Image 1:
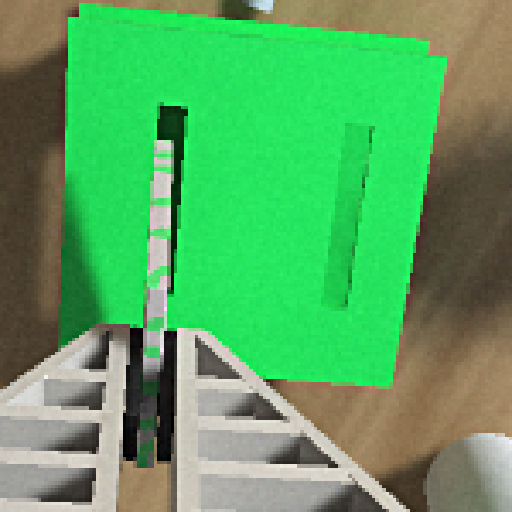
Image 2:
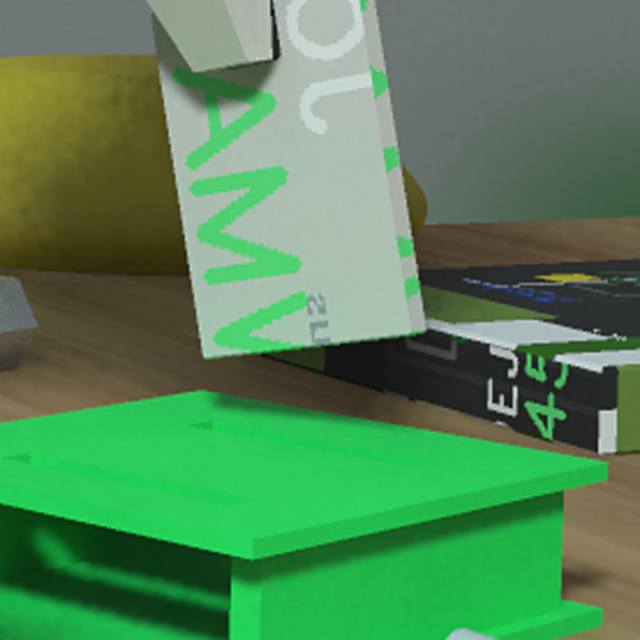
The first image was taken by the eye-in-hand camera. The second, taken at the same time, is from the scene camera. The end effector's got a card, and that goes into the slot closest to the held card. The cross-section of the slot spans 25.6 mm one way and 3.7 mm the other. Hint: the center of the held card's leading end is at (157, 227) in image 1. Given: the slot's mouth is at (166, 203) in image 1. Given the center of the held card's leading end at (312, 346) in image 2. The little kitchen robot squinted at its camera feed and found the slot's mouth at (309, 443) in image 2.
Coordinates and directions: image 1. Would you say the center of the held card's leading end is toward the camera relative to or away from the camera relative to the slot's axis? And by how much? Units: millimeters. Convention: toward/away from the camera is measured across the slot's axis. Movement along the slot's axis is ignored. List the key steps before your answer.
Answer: Image 1: leading end at (157, 227), slot at (166, 203)
Image 2: leading end at (312, 346), slot at (309, 443)
Let g be the gap along the axis, d the offset away from image 1's camera, and s the offset to the right in image 1
s ≈ -0.8 mm
In image 1 it looks 3.1 mm out along the axis: 0.29 g + 0.96 d + 0.01 s = 3.1
In image 2 it looks 8.5 mm out along the axis: 0.98 g + 0.12 d - 0.14 s = 8.5
Solving: g = 8.5 mm, d = 0.7 mm
Final answer: away, 0.7 mm
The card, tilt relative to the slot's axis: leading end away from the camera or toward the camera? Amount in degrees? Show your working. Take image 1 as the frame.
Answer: If it were straight, the card would be seen about 18° from end-on
It's seen about 30° from end-on
Its back end leans 30 - 18 = 12° away from the camera, so its leading end points toward the camera
Final answer: toward, 12°
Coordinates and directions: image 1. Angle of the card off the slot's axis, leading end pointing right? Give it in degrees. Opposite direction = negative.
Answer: -2
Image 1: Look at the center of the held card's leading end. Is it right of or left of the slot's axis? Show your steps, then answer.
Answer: Leading end at (157, 227), slot at (166, 203)
Gap along the axis ≈ 8.5 mm
Pushed straight in, it lands at (159, 207)
Its miss has a component of 5.8 px left
Scale that way ≈ 7.62 px/mm
Offset = 5.8 / 7.62 = 0.8 mm
Final answer: left
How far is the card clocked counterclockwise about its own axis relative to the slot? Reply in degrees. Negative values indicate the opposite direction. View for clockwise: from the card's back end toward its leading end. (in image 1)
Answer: 0
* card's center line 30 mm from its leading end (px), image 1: (150, 372)
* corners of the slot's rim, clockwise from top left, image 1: (158, 104), (187, 107), (173, 295), (146, 292)
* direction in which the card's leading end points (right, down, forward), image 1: [-0.05, -0.63, 0.77]
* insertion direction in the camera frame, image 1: [-0.06, -0.45, 0.89]
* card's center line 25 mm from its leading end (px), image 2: (268, 66)
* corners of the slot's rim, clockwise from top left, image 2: (186, 425), (213, 420), (439, 462), (413, 467)
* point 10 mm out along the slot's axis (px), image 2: (312, 331)
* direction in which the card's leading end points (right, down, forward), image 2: [0.15, 0.99, -0.04]
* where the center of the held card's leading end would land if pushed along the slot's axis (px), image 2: (309, 441)
